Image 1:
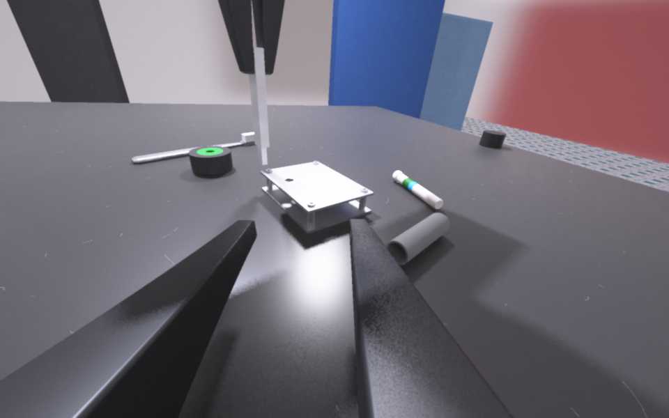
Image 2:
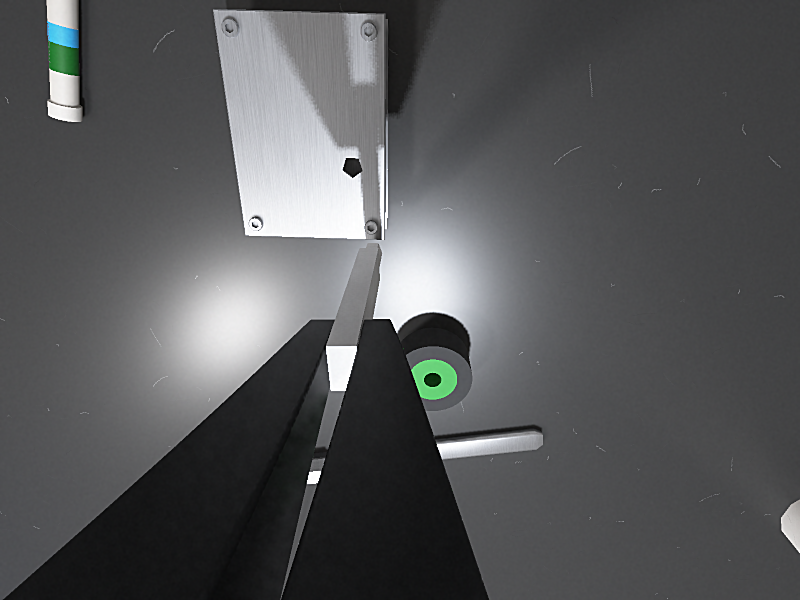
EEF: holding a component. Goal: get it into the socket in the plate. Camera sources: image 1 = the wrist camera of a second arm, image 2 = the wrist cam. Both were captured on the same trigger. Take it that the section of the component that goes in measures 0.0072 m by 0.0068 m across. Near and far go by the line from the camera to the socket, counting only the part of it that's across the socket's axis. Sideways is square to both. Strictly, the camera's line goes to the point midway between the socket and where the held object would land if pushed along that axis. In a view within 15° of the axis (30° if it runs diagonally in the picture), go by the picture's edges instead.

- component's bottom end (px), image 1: (263, 163)
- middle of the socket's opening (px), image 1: (289, 180)
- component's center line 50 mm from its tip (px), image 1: (258, 100)
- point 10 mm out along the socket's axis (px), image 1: (289, 168)
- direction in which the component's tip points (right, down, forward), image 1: [-0.07, 0.87, 0.50]
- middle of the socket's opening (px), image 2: (352, 167)
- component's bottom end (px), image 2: (373, 250)
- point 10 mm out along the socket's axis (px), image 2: (348, 172)
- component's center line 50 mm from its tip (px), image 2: (359, 304)
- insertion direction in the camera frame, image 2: [0.02, -0.44, 0.90]
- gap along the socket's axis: 4.9 mm
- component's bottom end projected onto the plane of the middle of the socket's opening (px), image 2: (374, 246)
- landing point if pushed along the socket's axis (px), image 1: (263, 169)
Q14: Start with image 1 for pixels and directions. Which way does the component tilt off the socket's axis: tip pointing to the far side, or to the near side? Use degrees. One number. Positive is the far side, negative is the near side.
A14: 1
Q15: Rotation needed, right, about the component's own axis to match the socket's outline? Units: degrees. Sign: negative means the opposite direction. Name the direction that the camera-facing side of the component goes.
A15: -3
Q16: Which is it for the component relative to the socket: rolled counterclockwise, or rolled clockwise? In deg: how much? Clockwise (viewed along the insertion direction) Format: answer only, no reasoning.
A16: counterclockwise, 3°
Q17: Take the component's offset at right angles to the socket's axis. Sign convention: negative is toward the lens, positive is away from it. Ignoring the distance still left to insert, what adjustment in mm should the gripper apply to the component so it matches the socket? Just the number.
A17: -25.5
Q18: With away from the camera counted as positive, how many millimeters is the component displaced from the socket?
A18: 25.5 mm
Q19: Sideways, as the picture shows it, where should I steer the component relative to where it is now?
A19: Further right
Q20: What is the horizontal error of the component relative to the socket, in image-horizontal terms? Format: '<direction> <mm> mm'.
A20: left 20.2 mm
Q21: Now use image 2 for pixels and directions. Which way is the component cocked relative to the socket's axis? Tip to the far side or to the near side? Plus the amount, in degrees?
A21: far side, 1°
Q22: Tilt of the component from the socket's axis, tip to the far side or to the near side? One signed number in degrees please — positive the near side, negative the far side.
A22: -1
